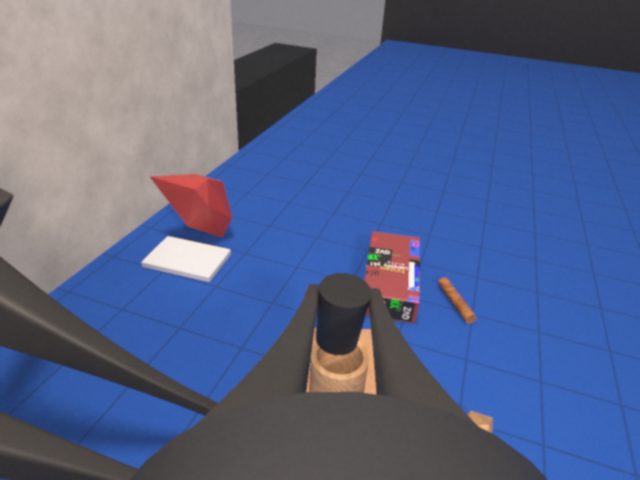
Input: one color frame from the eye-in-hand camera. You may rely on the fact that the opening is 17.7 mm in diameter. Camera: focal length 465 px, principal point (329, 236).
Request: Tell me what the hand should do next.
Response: Swing the held stopper's rear end 3° left, pivoting on its bottom. Shift the held stopper 0.0019 m right. Then guide it straight in.
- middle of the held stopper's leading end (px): (336, 339)
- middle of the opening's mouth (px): (340, 355)
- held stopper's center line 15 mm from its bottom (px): (342, 308)
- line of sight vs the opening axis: 42°
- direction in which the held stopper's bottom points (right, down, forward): [-0.12, 0.82, 0.56]
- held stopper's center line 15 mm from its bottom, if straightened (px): (339, 308)
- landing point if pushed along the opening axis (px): (335, 355)
